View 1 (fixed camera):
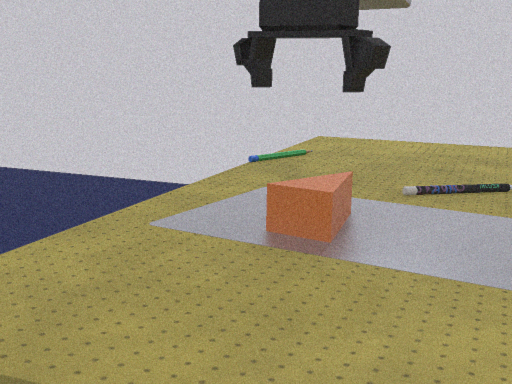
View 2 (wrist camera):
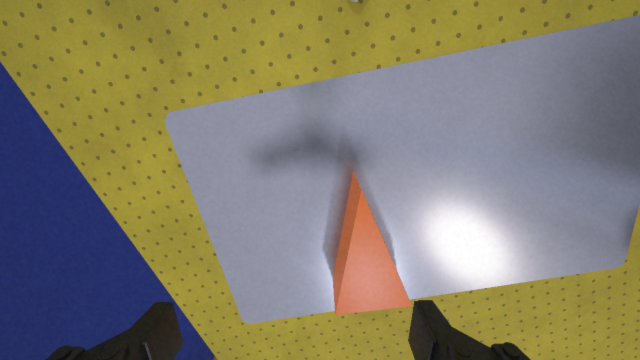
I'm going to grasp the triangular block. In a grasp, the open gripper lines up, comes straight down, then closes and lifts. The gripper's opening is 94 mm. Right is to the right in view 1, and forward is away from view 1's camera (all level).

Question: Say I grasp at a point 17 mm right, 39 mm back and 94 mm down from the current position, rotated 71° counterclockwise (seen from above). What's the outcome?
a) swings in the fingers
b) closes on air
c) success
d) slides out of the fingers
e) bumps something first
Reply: e
